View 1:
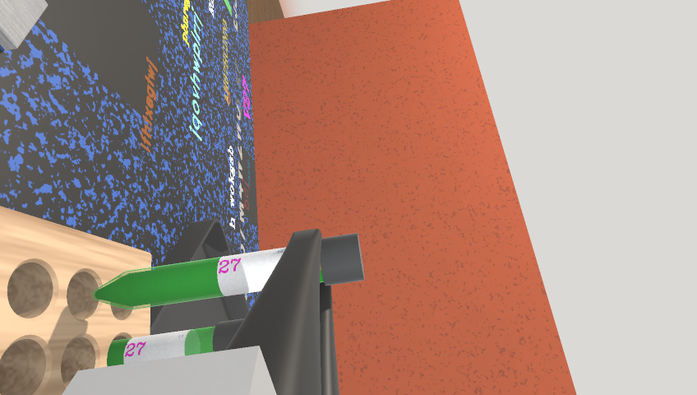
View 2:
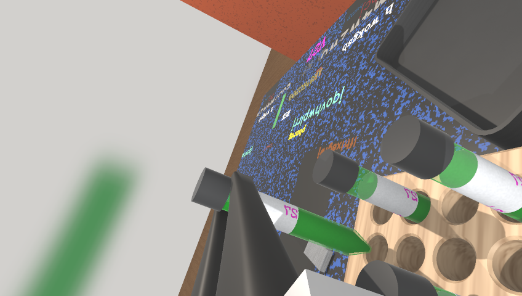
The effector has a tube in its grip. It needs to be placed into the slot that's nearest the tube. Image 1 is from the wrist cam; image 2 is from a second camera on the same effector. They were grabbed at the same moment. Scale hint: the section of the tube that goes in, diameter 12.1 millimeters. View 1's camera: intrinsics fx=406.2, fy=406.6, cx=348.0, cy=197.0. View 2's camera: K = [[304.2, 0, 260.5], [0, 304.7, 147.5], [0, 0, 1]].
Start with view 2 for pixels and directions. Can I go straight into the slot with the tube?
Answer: Yes. It's lined up and straight, so slide it straight in.
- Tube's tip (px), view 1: [95, 295]
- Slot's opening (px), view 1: [86, 294]
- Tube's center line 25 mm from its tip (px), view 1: [172, 283]
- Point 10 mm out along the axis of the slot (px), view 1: [116, 290]
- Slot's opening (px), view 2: [374, 250]
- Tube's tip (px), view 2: [369, 249]
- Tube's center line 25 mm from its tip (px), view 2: [324, 232]
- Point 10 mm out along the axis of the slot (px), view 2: [357, 243]
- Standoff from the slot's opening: 0.0035 m
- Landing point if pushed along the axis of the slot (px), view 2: [375, 251]
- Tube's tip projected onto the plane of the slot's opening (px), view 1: [84, 296]
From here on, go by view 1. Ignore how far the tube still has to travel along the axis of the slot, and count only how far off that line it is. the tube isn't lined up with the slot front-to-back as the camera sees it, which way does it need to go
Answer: back, away from the camera
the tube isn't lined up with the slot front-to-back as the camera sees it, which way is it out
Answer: forward, toward the camera
